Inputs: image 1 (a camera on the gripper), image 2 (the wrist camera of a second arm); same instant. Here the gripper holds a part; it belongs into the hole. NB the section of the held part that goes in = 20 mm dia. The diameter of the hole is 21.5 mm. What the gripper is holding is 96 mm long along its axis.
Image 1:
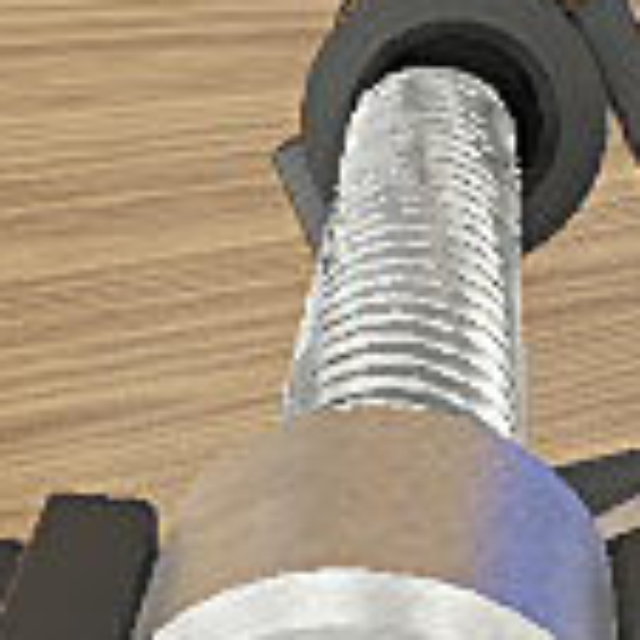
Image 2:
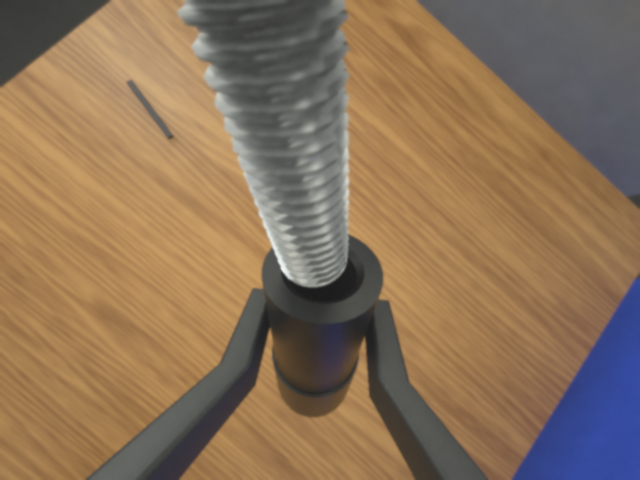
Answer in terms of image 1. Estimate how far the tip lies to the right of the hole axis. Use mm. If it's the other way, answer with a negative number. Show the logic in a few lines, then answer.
Tip at x=432, y=141, hole at x=453, y=125
Gap along the axis ≈ 3.8 mm
Pushed straight in, it lands at x=433, y=135
Its miss has a component of 19.9 px left
Scale that way ≈ 8.36 px/mm
Offset = 19.9 / 8.36 = 2.4 mm
Answer: -2.4
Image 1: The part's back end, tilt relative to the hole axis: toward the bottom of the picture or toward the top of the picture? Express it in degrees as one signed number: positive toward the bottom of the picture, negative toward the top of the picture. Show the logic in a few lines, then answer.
Tip at x=432, y=141
50 mm back along its center line: x=408, y=370
If it were straight, that would be at x=423, y=252
The difference has a component of 123.0 px toward the bottom of the picture
At about 11.15 px/mm, that's 123.0 / 11.15 = 11.0 mm
Its back end leans asin(11.0 / 50) = 13° that way, so its tip points toward the top of the picture
Answer: +13
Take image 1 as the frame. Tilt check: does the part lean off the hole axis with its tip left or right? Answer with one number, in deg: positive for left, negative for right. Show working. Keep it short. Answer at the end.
Tip at x=432, y=141
50 mm back along its center line: x=408, y=370
If it were straight, that would be at x=423, y=252
The difference has a component of 15.2 px left
At about 11.8 px/mm, that's 15.2 / 11.8 = 1.3 mm
Its back end leans asin(1.3 / 50) = 1° that way, so its tip points right
Answer: -1
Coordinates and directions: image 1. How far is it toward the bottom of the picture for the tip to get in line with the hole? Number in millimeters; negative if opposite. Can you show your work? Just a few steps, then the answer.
Tip at x=432, y=141, hole at x=453, y=125
Gap along the axis ≈ 3.8 mm
Pushed straight in, it lands at x=433, y=135
Its miss has a component of 9.7 px toward the bottom of the picture
Scale that way ≈ 8.18 px/mm
Offset = 9.7 / 8.18 = 1.2 mm
Answer: -1.2
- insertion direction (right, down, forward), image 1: [0.05, -0.26, 0.96]
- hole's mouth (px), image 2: x=322, y=267
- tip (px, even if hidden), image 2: x=314, y=258
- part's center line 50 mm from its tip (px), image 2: x=275, y=61
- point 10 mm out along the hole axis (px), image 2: x=324, y=244
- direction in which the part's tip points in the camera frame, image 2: [0.09, 0.59, 0.80]
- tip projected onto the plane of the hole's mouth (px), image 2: x=314, y=267
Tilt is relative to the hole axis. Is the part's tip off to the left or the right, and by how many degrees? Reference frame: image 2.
The right, 7°
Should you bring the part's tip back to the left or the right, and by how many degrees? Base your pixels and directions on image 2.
The left, 7°
